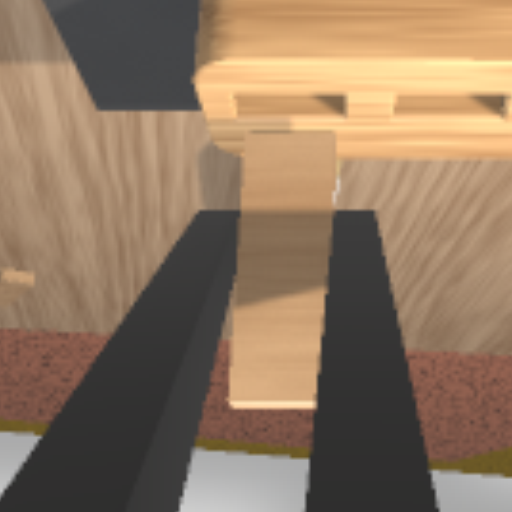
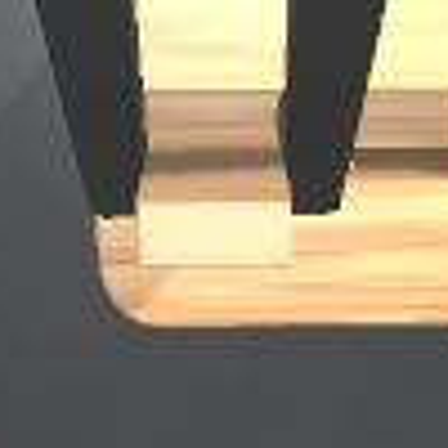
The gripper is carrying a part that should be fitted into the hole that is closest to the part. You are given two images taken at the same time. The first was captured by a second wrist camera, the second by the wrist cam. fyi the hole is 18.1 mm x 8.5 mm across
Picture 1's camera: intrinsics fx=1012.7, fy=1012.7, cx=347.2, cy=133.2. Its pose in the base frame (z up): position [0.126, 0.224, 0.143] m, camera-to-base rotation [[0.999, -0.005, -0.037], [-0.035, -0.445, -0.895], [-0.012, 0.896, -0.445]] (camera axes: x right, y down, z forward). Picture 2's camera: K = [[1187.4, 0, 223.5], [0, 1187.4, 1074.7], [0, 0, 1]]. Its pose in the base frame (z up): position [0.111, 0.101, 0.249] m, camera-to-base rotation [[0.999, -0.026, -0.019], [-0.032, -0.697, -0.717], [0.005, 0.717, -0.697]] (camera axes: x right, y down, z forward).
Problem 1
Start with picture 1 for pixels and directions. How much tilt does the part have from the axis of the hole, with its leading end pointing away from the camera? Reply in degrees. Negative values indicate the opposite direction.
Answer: +0.1
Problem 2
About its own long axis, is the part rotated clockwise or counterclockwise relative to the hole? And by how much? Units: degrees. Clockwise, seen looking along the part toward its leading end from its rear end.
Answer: 0.0°
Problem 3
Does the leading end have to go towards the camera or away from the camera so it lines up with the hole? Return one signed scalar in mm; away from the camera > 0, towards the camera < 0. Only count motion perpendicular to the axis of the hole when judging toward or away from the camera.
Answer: -0.5
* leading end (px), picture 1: [291, 138]
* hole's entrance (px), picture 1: [289, 107]
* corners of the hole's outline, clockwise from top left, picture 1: [231, 95], [343, 95], [344, 119], [237, 119]
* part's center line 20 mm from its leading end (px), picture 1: [286, 254]
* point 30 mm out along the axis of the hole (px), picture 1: [281, 282]
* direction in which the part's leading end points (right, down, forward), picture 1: [0.01, -0.90, 0.45]
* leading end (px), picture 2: [214, 155]
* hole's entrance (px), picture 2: [210, 142]
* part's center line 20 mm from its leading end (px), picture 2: [214, 187]
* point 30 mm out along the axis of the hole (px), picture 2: [209, 190]
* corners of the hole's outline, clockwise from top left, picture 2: [134, 98], [284, 96], [283, 184], [138, 185]
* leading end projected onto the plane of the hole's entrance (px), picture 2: [214, 147]
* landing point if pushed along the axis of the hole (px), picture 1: [292, 109]
